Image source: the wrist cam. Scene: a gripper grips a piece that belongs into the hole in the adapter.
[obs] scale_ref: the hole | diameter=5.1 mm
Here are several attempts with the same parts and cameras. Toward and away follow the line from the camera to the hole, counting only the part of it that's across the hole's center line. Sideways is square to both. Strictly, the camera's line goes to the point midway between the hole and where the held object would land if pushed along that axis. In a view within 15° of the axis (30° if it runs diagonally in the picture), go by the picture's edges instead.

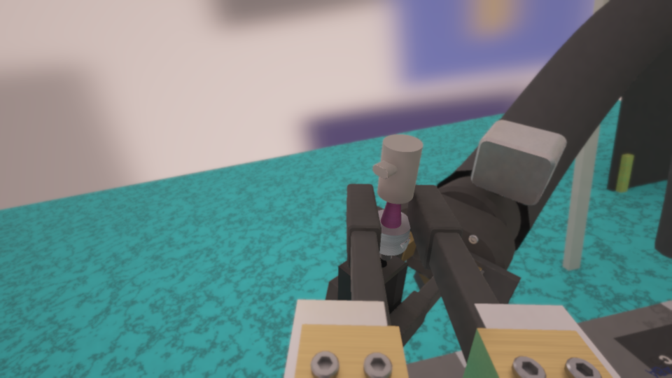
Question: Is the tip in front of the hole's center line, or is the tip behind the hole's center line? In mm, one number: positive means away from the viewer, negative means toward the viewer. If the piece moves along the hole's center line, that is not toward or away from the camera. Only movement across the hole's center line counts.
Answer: 0
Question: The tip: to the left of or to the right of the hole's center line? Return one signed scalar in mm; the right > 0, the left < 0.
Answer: 2
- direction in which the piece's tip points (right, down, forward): [-0.01, 0.82, 0.57]

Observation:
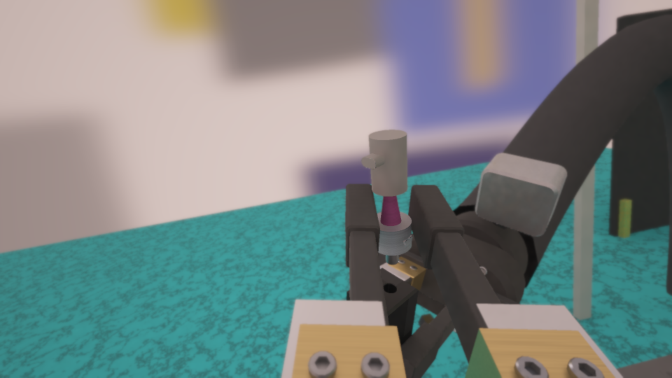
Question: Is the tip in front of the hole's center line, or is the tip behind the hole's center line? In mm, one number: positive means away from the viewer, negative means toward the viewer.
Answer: 2
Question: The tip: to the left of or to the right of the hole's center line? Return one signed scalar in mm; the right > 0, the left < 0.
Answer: 0
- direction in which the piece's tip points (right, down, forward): [0.11, 0.91, 0.41]

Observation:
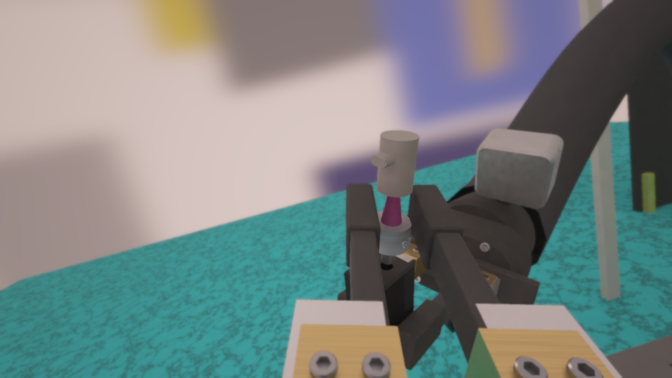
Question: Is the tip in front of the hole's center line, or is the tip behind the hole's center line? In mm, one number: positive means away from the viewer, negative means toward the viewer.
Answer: -3
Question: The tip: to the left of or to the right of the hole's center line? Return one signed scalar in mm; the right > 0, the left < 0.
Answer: 0
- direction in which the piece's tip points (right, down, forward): [-0.01, 0.90, 0.44]

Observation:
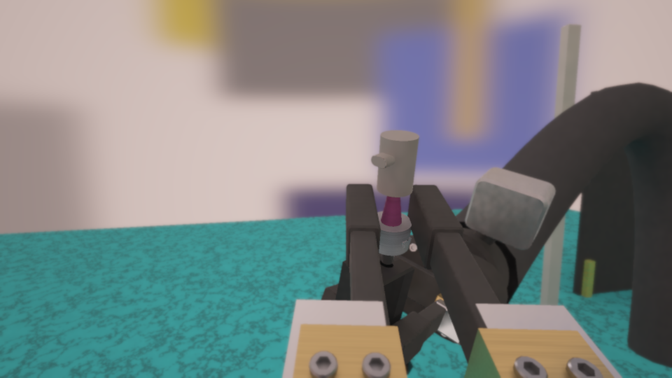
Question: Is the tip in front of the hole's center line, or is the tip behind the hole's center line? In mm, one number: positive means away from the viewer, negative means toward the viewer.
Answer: 0
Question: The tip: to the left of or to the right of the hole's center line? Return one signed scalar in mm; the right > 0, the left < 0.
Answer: 0
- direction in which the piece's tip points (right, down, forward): [-0.01, 0.90, 0.44]

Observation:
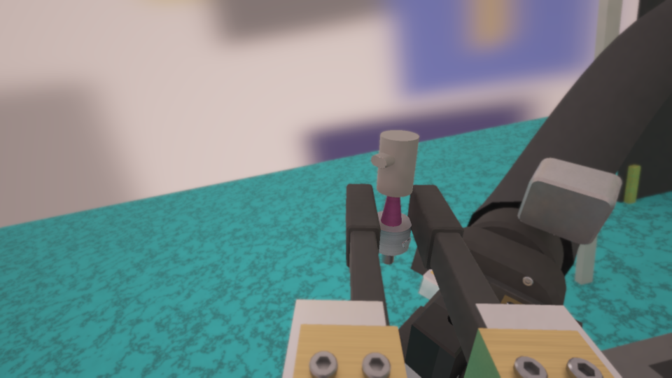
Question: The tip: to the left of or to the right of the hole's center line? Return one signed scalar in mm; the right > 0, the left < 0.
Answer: -27
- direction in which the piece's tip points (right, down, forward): [-0.01, 0.90, 0.44]

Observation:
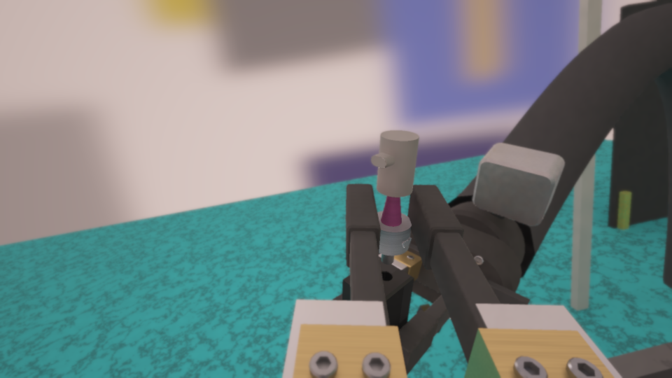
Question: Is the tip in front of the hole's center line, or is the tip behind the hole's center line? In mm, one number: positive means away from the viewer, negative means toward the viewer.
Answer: 0
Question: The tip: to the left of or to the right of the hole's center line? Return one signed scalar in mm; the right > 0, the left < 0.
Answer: 0
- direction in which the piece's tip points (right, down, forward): [-0.01, 0.90, 0.44]

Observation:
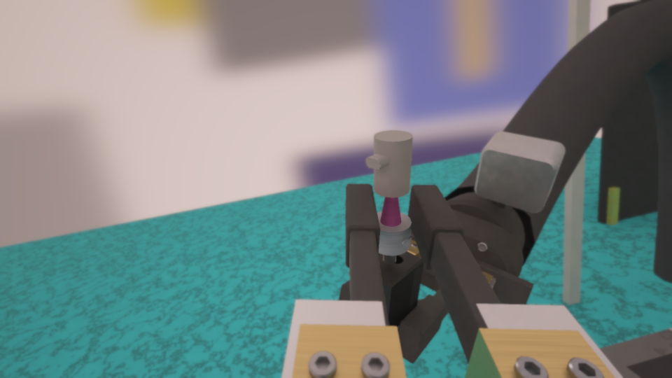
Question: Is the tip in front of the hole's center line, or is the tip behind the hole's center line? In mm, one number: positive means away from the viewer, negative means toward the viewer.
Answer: -4
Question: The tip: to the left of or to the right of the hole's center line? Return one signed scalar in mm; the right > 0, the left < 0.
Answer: -2
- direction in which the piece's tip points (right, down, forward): [0.05, 0.90, 0.44]
